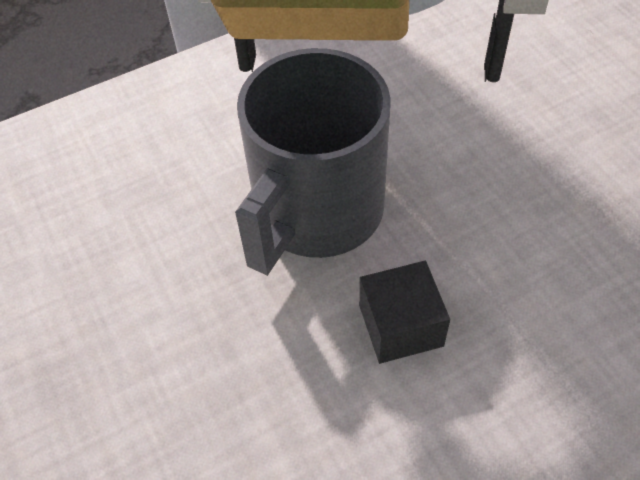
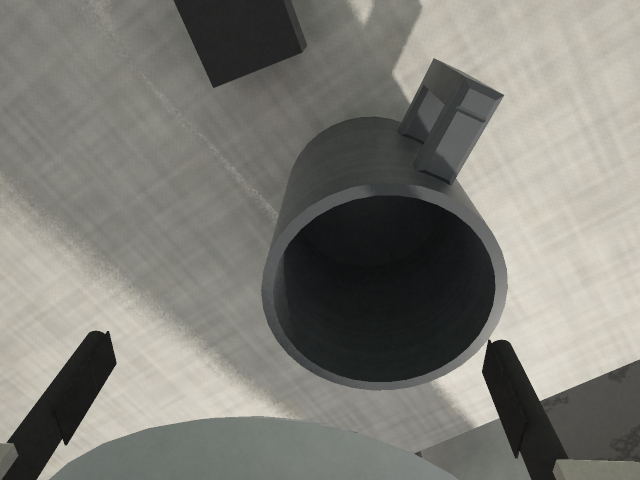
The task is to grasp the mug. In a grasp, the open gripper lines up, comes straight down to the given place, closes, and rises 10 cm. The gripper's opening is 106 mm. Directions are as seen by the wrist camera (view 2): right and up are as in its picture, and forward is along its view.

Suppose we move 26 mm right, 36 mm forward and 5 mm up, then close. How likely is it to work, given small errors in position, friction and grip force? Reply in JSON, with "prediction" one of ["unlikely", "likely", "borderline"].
{"prediction": "borderline"}

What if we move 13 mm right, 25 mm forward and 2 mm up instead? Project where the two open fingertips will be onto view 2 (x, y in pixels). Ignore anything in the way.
(183, 324) and (497, 330)

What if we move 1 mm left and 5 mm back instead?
(102, 351) and (489, 360)
